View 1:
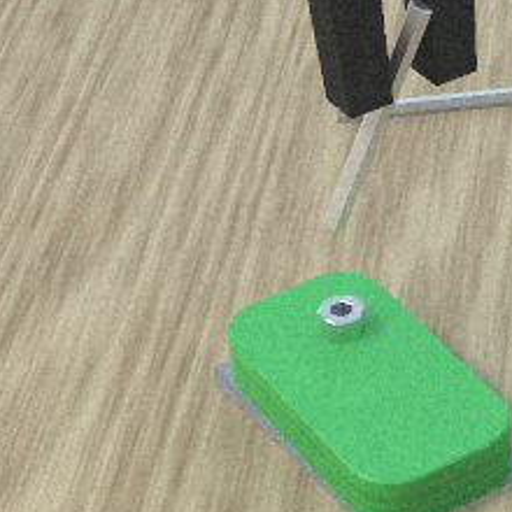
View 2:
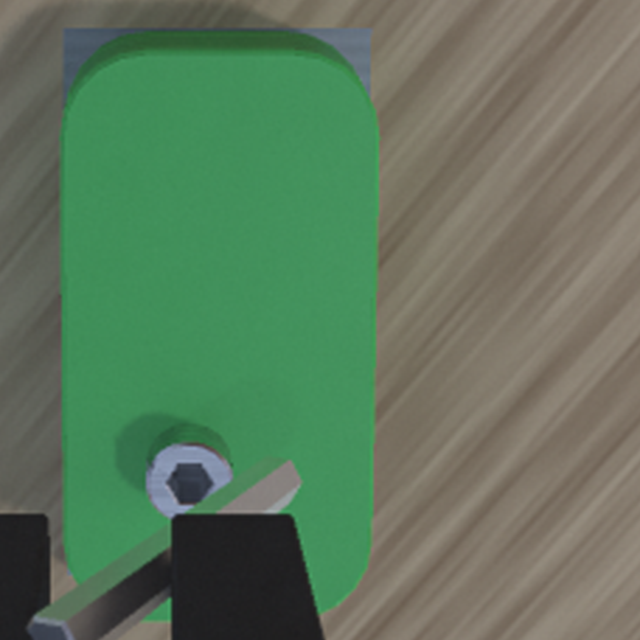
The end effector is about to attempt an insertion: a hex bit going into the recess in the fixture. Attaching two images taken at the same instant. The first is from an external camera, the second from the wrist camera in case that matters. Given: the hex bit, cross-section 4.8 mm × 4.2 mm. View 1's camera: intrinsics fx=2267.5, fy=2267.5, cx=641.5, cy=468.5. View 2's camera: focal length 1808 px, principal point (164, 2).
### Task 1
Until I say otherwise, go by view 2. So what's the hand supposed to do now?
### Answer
Tilt the hex bit's rear end 20° right and 12° away from the camera, pivoting on its tip. Shift the hex bit 9 mm left and 15 mm away from the camera. Then guide it straight in.
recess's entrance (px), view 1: (341, 308)
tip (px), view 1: (333, 224)
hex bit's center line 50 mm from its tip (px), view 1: (417, 14)
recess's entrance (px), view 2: (189, 484)
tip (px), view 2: (278, 478)
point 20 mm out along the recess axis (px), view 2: (192, 563)
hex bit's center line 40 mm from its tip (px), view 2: (116, 599)
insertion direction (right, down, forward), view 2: [0.00, -0.15, 0.99]
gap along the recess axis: 36 mm
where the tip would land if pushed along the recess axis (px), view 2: (259, 350)
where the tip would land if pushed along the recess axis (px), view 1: (348, 360)
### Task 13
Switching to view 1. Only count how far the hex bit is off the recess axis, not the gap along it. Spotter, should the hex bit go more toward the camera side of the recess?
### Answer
No
